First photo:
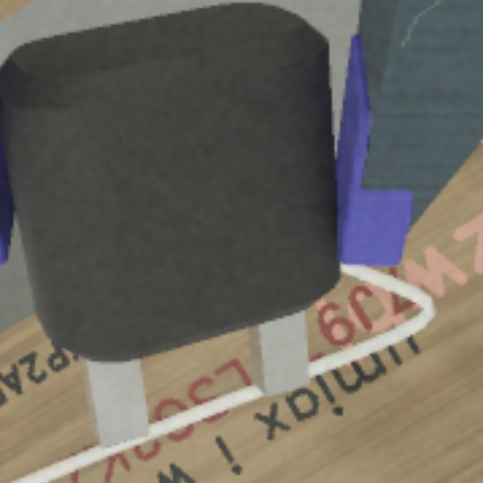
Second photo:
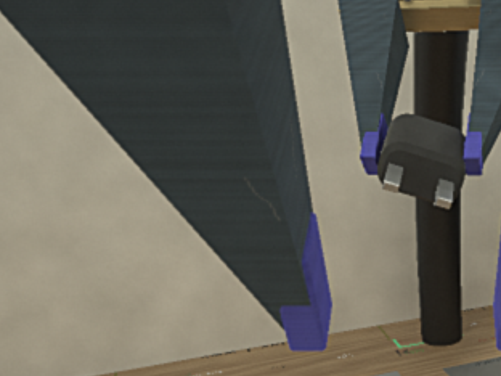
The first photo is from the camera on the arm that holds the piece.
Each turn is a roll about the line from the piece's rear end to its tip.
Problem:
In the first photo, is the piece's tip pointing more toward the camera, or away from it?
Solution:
Away
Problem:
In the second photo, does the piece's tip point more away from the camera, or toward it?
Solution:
Toward
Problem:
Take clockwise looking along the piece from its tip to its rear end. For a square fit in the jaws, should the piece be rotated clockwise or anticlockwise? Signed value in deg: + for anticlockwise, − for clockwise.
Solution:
21.3
